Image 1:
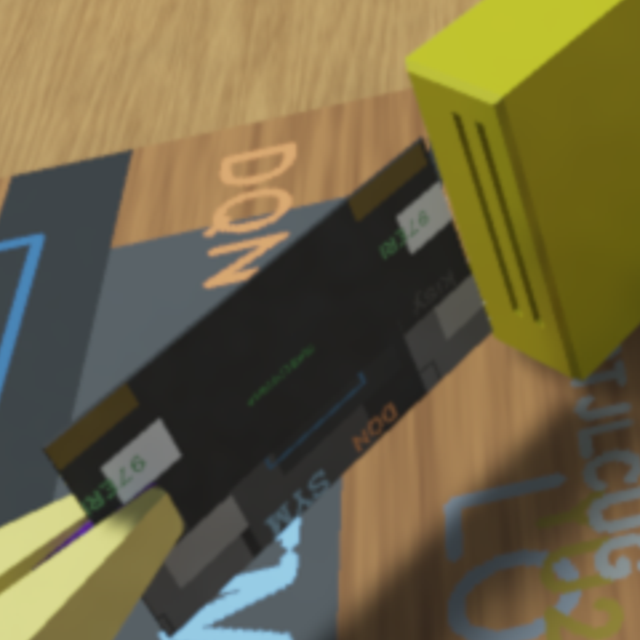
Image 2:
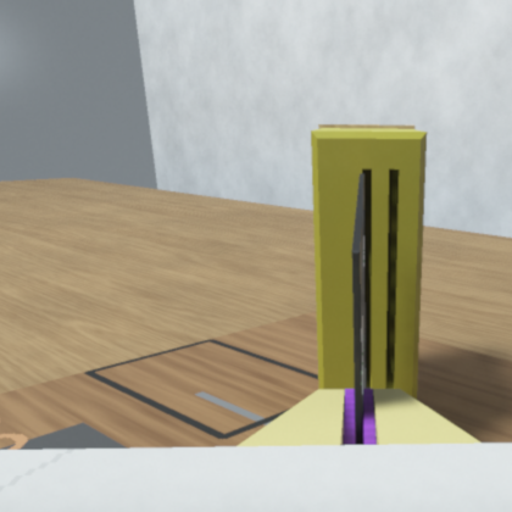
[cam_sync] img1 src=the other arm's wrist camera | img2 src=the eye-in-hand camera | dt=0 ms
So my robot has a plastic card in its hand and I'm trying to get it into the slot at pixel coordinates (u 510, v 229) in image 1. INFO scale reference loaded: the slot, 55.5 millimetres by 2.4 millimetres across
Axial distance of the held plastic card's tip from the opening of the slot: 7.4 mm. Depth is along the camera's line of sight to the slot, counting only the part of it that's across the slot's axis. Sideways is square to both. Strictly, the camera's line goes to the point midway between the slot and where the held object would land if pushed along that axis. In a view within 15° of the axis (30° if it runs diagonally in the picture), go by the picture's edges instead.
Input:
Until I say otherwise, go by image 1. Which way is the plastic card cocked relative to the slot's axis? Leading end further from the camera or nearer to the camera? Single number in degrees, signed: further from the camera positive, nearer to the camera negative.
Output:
-1.3

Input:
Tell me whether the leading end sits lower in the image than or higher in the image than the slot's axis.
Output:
higher

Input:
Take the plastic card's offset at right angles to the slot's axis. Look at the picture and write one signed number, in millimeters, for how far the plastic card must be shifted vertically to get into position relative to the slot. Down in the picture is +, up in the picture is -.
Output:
+5.4 mm

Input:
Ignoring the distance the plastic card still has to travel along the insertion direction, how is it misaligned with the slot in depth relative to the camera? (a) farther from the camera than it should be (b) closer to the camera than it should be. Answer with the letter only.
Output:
a
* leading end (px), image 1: (459, 238)
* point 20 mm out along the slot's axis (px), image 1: (441, 290)
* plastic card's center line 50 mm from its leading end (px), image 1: (270, 406)
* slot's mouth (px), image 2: (391, 287)
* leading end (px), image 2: (362, 293)
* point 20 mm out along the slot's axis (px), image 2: (395, 307)
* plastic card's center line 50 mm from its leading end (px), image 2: (361, 366)
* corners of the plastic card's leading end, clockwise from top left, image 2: (359, 180), (363, 180), (365, 390), (362, 390)
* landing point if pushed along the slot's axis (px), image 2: (362, 286)
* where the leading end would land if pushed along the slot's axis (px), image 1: (484, 216)

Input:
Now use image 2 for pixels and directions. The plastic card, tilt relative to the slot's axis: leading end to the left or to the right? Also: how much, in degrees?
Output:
right, 0.6°

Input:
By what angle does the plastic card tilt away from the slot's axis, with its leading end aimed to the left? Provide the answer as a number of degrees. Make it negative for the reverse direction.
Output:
-0.6
